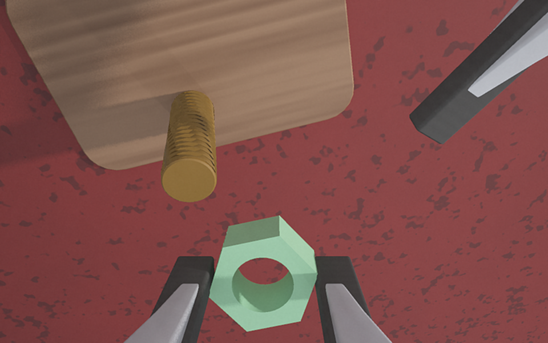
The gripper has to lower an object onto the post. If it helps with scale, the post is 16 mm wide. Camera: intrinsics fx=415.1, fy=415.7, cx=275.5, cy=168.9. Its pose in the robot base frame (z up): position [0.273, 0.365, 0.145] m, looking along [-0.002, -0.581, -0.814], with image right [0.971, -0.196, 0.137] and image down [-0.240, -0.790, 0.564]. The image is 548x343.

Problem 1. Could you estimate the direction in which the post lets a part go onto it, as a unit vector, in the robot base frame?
[0.00, 0.00, -1.00]

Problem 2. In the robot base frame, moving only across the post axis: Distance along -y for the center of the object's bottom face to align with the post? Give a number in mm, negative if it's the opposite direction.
-25.0

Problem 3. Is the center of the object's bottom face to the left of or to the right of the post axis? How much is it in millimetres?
20.0 mm right

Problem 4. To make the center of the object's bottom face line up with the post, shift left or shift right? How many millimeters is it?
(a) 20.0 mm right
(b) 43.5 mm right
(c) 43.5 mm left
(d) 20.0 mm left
d

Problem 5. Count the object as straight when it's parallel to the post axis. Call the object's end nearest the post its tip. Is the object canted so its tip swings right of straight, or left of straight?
Right

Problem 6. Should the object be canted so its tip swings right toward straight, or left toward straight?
Left

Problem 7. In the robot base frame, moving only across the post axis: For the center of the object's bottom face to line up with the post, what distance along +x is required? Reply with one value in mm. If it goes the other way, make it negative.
-15.0

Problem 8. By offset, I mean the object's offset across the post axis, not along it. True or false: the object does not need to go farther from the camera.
True

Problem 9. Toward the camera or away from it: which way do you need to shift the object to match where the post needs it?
Toward

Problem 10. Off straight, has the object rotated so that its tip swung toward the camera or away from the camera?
Away from the camera

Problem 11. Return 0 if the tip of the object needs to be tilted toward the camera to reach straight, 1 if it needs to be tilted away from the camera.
0

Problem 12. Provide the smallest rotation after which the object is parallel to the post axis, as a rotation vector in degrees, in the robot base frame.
[20, 4, 0]
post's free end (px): x=188, y=181
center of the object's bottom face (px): x=264, y=260
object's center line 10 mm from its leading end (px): x=263, y=278
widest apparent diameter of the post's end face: 52 px
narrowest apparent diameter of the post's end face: 41 px
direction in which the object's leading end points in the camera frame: [0.00, -0.28, 0.96]
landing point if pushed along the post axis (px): x=259, y=231
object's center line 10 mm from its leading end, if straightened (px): x=268, y=287
